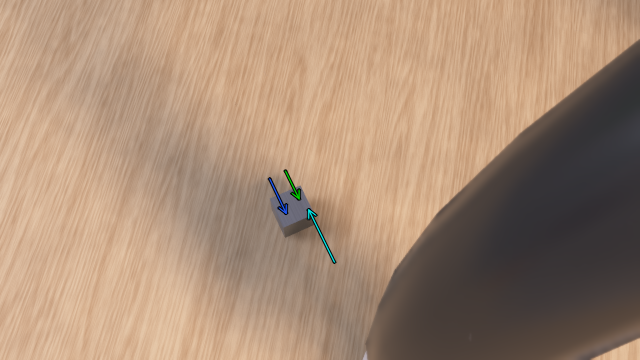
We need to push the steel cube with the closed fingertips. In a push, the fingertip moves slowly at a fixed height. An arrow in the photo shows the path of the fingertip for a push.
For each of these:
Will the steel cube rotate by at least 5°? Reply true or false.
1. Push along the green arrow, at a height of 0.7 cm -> true
